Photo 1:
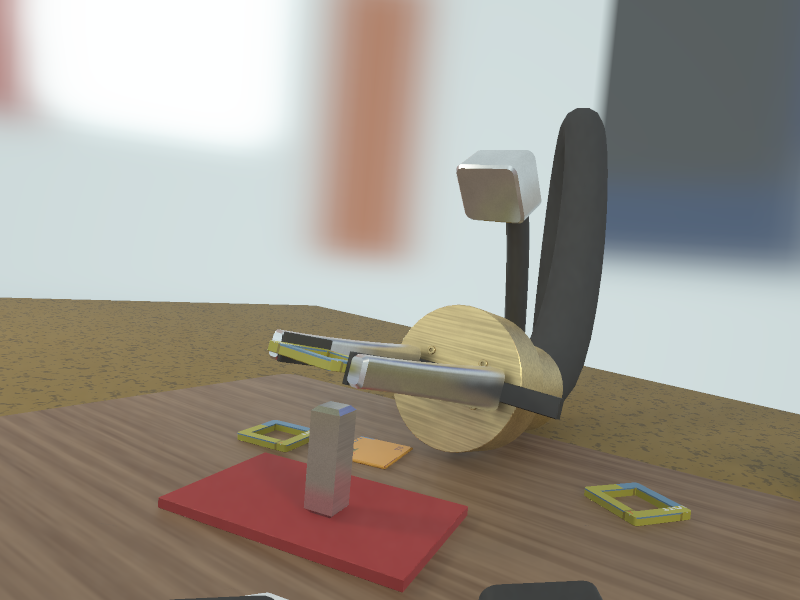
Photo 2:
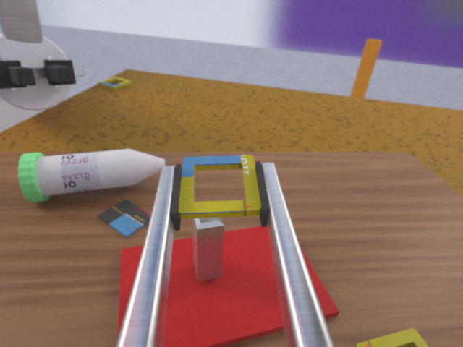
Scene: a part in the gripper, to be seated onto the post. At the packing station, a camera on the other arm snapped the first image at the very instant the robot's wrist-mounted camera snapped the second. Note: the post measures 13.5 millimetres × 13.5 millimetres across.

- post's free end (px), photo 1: [334, 405]
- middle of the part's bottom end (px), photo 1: [325, 363]
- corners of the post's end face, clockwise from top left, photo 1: [318, 405], [330, 401], [350, 405], [338, 409]
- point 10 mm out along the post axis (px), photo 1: [336, 381]
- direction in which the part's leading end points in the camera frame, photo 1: [-0.24, 0.97, -0.05]
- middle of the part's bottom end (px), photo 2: [219, 187]
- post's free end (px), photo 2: [208, 215]
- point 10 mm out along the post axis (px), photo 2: [208, 199]
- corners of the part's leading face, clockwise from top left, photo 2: [184, 163], [252, 161], [261, 216], [179, 219]
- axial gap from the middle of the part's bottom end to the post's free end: 16 mm
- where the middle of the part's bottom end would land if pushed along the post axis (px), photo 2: [218, 213]
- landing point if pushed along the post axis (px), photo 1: [322, 403]
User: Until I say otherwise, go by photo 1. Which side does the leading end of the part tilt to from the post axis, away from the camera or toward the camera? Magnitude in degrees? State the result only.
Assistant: toward, 5.3°
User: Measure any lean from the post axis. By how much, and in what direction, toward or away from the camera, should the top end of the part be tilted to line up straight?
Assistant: 5.3° toward the camera
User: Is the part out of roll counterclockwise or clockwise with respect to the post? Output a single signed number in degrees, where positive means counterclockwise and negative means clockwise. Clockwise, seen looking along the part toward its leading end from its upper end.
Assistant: -12.1
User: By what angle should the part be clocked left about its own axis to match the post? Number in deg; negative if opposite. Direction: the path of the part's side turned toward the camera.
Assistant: -12.1
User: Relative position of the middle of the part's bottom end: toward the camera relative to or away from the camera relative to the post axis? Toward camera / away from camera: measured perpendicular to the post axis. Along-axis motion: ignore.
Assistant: away
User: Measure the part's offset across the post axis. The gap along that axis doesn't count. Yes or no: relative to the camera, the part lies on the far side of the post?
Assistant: Yes
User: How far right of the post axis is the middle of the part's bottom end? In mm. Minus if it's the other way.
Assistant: -5
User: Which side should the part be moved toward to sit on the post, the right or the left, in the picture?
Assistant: right
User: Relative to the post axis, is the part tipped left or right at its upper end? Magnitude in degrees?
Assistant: right, 9.7°
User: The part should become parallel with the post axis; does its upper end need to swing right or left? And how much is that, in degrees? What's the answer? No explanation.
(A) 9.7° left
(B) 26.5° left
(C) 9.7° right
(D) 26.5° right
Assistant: A
